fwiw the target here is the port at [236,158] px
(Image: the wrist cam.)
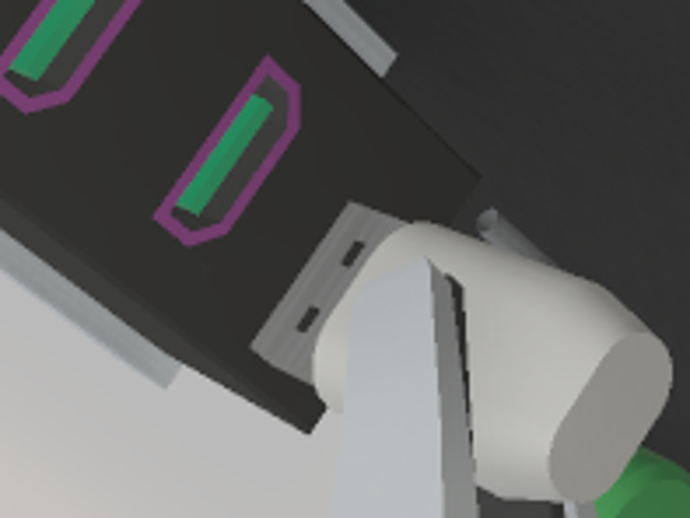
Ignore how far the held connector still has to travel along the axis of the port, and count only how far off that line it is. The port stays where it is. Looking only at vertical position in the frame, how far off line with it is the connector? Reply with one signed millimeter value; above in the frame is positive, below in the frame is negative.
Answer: -7.0 mm
